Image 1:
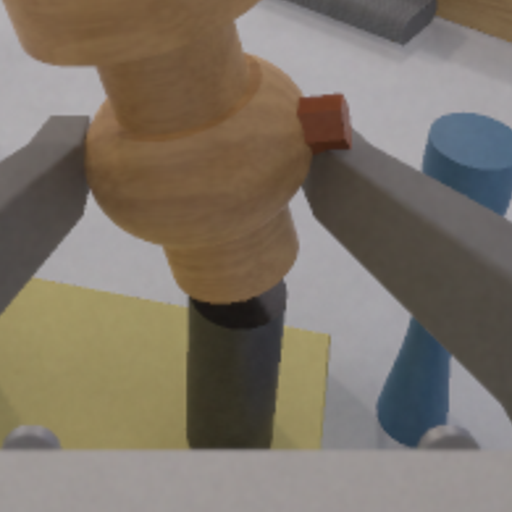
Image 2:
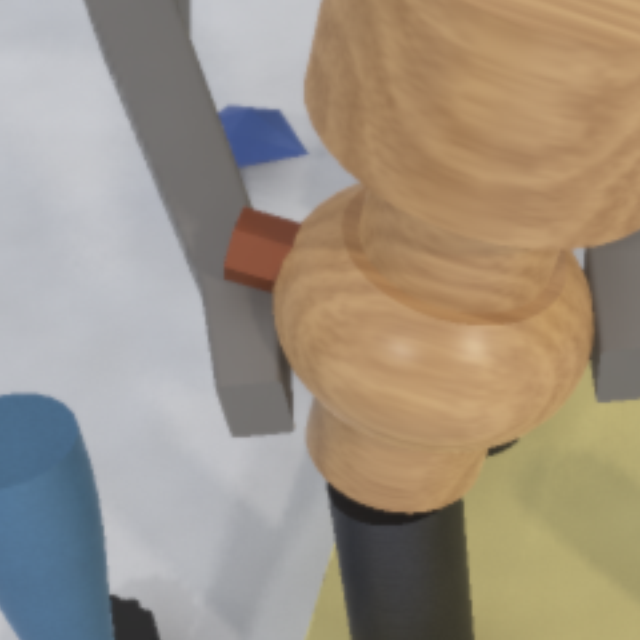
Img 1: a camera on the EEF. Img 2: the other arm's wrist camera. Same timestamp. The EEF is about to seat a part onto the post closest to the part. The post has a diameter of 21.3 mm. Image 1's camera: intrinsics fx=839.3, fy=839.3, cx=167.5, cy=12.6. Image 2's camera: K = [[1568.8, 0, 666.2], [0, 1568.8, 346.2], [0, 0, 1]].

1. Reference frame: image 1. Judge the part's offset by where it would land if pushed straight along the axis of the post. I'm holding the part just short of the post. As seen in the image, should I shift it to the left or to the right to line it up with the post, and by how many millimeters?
To the right, 1.0 mm
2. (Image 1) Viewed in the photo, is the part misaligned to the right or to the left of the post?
Left
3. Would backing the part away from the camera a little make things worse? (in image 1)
Yes
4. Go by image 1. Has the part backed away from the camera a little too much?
Yes
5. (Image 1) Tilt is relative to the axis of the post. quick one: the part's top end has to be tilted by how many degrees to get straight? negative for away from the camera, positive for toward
+3°
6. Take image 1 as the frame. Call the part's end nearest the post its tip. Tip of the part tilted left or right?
Right
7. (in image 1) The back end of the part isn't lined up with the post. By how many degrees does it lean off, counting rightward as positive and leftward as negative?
-17°
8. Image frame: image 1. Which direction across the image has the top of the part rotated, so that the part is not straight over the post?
Left
